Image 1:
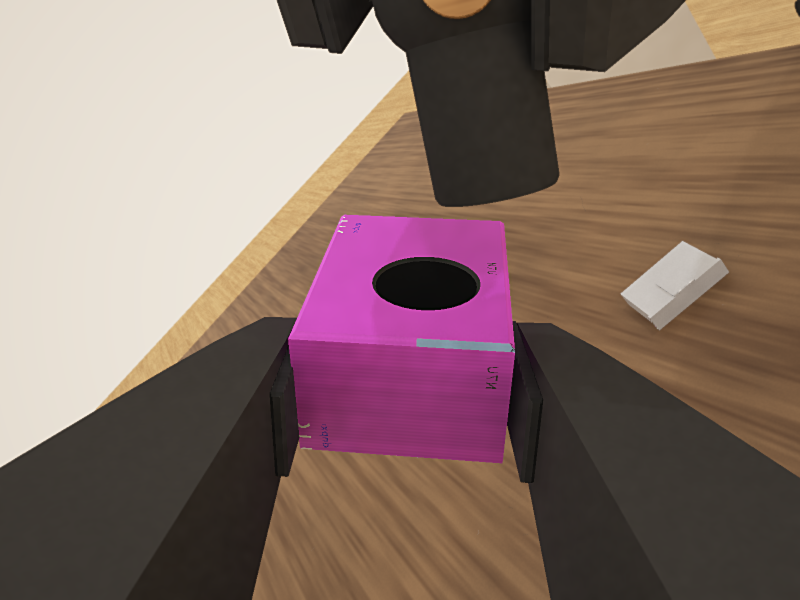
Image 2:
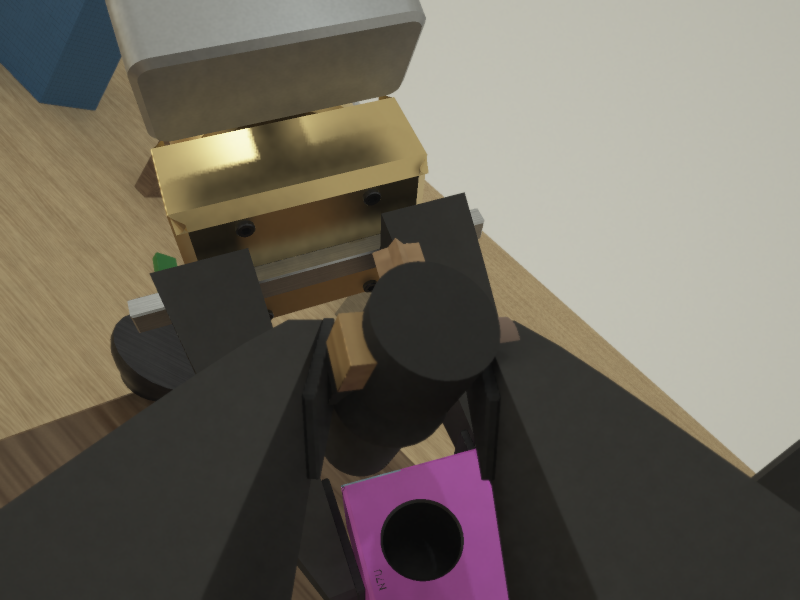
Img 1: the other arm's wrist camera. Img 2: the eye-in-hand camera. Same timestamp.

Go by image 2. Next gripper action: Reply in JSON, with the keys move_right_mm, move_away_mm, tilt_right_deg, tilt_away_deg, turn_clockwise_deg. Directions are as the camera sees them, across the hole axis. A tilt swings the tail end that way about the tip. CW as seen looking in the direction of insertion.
{"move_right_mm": 12.1, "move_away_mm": -10.7, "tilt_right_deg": -17, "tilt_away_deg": 9, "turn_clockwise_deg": 0}
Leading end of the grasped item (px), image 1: (497, 191)
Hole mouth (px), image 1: (426, 281)
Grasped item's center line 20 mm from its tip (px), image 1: (465, 13)
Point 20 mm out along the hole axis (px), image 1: (429, 155)
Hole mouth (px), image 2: (422, 538)
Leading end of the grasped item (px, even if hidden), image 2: (357, 438)
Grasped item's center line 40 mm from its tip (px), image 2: (427, 332)
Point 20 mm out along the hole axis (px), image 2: (425, 491)
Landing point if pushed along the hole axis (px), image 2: (361, 489)
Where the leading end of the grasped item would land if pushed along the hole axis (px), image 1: (485, 334)
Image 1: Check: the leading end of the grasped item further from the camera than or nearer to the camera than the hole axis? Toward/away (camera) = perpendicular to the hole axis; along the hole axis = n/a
Nearer
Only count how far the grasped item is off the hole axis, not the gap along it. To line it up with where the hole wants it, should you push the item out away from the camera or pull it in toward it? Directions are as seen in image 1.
Push out
